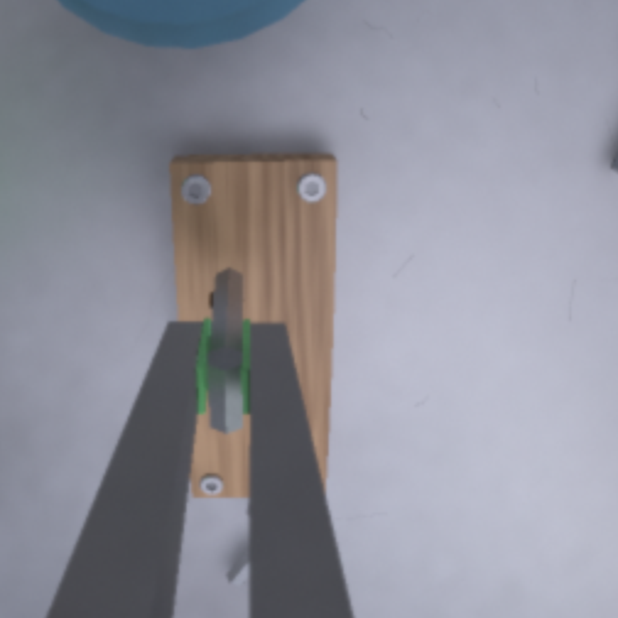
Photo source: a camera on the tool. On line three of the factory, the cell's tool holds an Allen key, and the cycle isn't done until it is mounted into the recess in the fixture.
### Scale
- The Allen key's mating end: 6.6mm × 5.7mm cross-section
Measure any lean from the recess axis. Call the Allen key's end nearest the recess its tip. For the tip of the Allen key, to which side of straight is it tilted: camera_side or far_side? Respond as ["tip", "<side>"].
["tip", "camera_side"]
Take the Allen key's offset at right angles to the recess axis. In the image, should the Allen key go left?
Yes
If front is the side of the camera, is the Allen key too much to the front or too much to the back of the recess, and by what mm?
Too much to the front, 8.5 mm.
